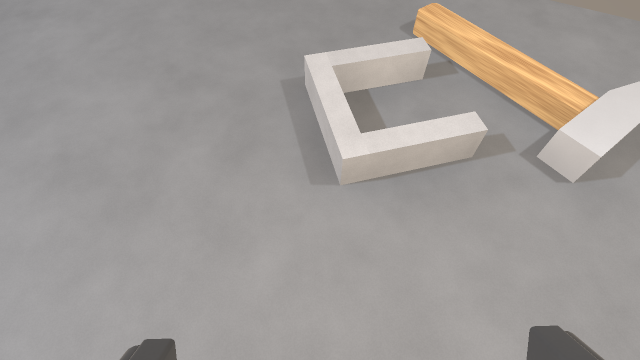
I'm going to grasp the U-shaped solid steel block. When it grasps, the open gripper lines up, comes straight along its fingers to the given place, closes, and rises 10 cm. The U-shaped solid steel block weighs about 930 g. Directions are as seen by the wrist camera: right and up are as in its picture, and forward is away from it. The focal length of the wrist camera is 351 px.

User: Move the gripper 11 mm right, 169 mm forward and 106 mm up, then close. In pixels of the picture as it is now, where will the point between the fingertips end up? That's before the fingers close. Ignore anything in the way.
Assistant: (347, 97)

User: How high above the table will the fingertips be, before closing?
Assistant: 11 mm

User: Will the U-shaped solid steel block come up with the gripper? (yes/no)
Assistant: yes

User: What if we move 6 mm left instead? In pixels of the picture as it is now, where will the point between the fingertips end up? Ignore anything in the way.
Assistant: (331, 353)

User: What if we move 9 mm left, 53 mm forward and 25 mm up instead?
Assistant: (319, 228)

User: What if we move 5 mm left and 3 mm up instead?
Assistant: (335, 340)

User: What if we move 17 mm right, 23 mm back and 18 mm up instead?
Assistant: (451, 317)
